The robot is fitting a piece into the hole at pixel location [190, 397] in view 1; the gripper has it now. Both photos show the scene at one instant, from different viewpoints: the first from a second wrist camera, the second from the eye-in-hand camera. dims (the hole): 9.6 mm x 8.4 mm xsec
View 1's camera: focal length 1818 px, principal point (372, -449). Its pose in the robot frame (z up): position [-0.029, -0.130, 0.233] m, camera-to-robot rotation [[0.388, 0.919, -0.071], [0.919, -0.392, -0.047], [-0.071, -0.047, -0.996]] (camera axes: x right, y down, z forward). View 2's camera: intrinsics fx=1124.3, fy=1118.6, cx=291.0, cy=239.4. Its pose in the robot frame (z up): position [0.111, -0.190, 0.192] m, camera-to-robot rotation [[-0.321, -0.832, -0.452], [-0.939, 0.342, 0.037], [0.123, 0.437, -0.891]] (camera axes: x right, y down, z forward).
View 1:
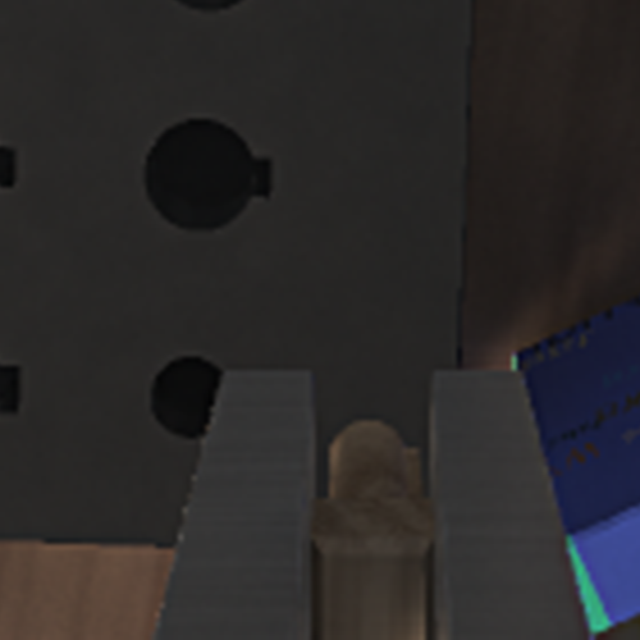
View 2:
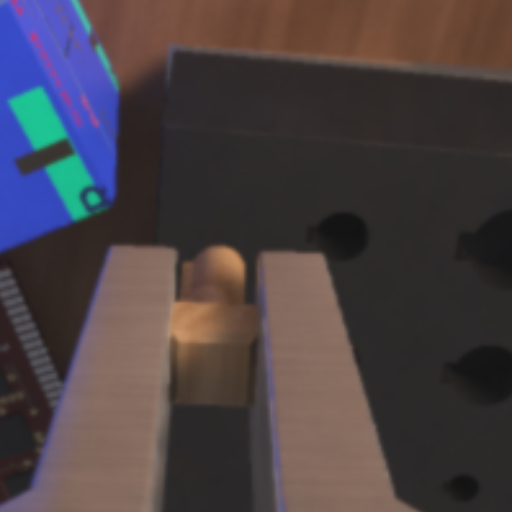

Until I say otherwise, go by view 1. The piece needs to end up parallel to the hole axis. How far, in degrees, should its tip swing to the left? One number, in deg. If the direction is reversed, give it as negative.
-1
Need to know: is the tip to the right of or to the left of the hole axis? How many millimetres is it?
18.6 mm right
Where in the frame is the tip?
(368, 458)
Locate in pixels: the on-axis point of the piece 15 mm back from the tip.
(371, 535)
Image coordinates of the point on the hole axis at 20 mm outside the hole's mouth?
(169, 487)
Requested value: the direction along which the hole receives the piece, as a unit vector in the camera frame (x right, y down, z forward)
[0.00, 0.04, 1.00]
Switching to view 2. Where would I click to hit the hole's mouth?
(341, 237)
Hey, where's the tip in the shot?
(218, 270)
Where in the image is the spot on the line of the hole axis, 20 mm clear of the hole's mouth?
(355, 300)
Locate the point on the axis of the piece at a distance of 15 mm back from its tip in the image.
(215, 323)
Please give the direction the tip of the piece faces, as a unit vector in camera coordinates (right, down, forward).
[-0.03, -0.43, 0.90]
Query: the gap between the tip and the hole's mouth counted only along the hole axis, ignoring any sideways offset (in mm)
13.3
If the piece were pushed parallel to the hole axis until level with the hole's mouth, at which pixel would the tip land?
(218, 229)
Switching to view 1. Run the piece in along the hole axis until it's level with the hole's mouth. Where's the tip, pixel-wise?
(368, 400)
